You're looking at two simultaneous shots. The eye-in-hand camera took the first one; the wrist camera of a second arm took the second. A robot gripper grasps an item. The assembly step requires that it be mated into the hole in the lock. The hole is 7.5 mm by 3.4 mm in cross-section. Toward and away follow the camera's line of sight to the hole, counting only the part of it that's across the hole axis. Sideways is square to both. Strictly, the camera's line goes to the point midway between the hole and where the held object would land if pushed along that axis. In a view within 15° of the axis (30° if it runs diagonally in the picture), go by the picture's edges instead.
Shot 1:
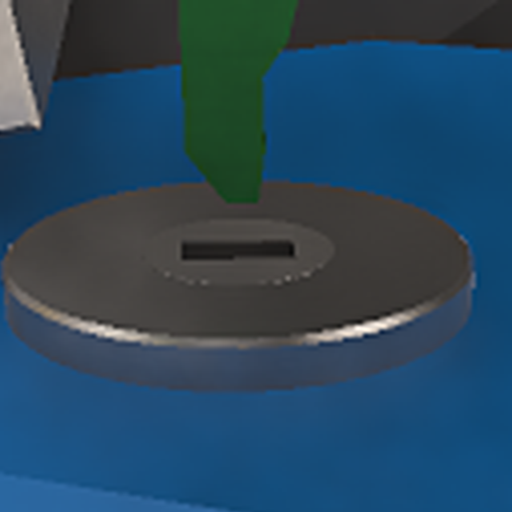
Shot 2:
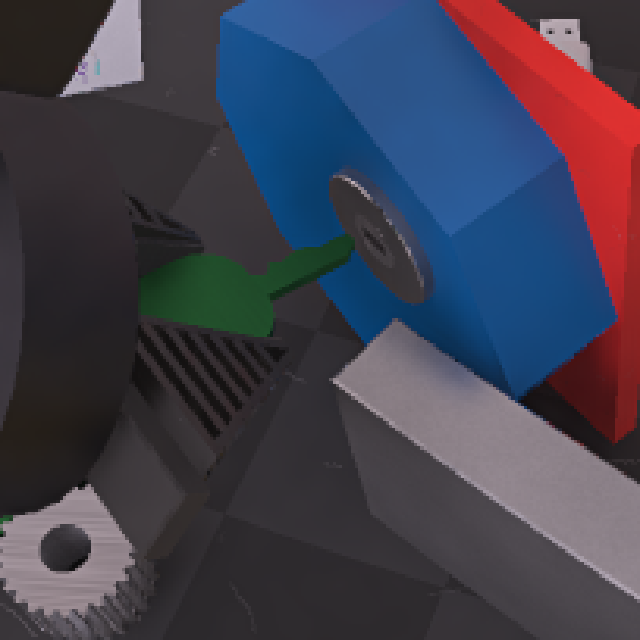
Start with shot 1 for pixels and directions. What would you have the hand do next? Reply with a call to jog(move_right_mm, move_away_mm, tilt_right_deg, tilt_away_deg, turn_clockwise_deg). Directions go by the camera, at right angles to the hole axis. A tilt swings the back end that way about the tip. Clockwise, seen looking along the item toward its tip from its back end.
jog(-0.3, 4.5, 0, 11, -2)
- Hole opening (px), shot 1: x=237, y=250
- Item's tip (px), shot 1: x=241, y=190
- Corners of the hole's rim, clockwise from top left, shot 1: x=180, y=243, x=292, y=240, x=295, y=258, x=180, y=261
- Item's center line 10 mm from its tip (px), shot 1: x=240, y=12
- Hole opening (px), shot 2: x=374, y=241
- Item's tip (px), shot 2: x=351, y=240
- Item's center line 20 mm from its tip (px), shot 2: x=266, y=283
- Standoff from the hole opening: 4.9 mm
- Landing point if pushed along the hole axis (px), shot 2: x=371, y=227
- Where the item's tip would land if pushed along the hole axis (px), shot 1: x=242, y=274
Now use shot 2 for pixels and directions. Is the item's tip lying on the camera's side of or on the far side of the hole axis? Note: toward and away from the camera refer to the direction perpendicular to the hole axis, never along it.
Camera's side
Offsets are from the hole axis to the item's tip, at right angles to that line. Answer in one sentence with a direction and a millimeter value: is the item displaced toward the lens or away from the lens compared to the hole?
It is displaced 3.6 mm toward the lens.
